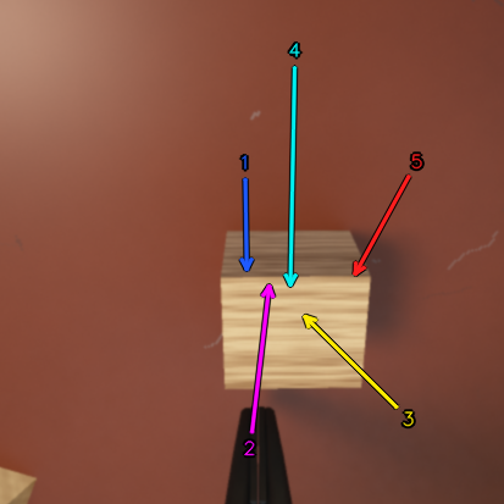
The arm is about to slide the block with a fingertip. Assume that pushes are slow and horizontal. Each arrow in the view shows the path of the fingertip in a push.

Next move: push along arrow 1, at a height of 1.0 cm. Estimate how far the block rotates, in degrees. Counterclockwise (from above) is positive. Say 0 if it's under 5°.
13
